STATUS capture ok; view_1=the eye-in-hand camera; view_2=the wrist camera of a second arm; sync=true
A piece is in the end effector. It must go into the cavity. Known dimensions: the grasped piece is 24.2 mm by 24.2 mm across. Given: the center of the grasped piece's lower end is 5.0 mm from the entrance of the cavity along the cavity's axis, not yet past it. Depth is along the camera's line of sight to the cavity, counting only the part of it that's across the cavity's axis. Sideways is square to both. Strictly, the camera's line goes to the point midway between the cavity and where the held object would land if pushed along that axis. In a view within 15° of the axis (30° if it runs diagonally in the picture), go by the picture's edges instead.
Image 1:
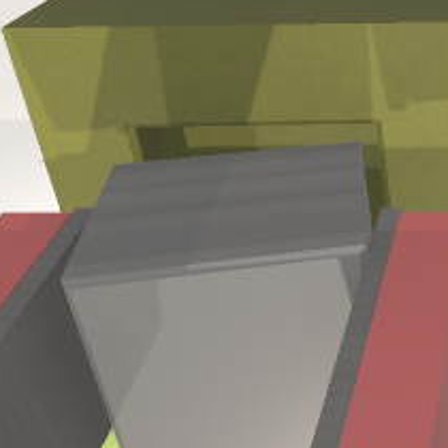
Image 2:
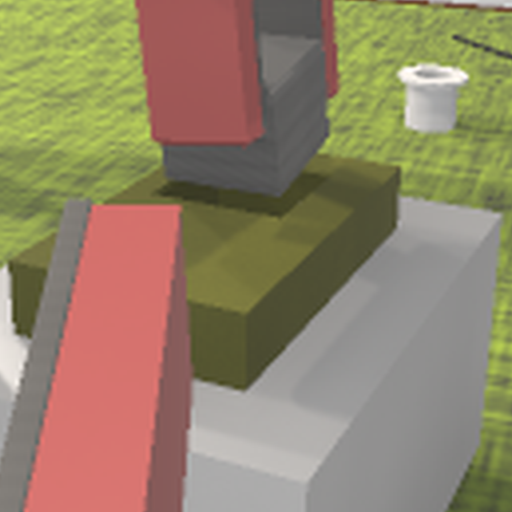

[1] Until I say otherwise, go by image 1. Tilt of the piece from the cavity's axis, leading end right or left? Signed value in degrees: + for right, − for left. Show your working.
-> Leading end at [261, 248]
20 mm back along its center line: [246, 363]
If it were straight, that would be at [204, 364]
The difference has a component of 37.8 px right
At about 11.43 px/mm, that's 37.8 / 11.43 = 3.3 mm
Its rear end leans asin(3.3 / 20) = 9° that way, so its leading end points left
Answer: -9

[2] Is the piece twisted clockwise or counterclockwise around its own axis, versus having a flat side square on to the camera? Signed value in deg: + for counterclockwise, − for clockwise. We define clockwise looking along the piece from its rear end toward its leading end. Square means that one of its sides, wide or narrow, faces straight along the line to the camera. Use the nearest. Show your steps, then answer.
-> Across its leading end, its midline runs from [150, 261] to [367, 236]
Square to the camera, that would run from [148, 236] to [366, 259]
So it's rolled about 16° counterclockwise
Answer: 16
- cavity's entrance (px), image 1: [274, 230]
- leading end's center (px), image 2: [249, 159]
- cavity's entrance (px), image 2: [246, 182]
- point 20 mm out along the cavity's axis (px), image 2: [246, 85]
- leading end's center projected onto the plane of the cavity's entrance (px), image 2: [249, 183]
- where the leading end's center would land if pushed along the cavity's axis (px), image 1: [272, 225]

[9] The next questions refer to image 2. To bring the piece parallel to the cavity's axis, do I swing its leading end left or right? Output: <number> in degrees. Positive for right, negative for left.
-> -5

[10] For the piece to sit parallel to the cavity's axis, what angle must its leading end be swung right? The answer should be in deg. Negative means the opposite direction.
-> -5
